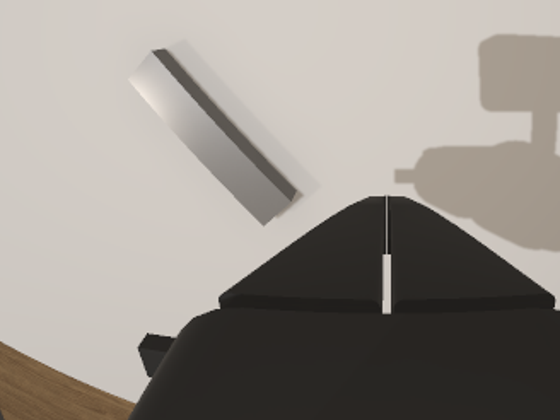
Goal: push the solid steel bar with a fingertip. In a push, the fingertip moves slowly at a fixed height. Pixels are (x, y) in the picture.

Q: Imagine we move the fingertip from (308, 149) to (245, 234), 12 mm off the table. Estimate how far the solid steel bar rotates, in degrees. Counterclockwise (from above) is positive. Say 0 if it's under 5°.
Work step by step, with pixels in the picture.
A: In the picture, it goes mostly down.
The center of mass is at (211, 136).
The push's line passes right of the center of mass.
Pushing down, right of the center of mass, turns it clockwise.
Answer: -33
